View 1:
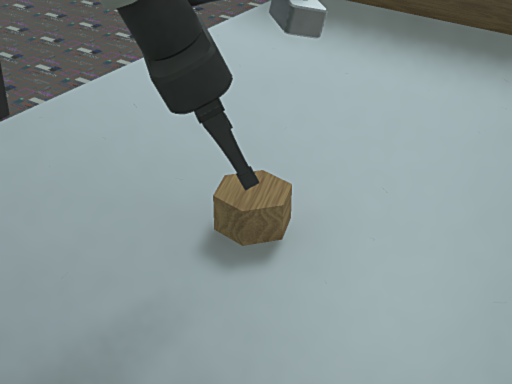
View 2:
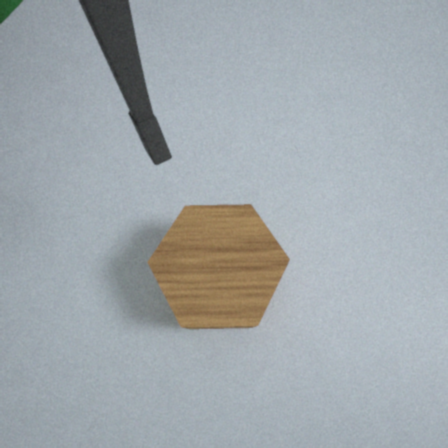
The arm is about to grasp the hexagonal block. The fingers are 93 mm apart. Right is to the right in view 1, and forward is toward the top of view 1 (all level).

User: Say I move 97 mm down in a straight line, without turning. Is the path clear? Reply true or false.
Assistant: false
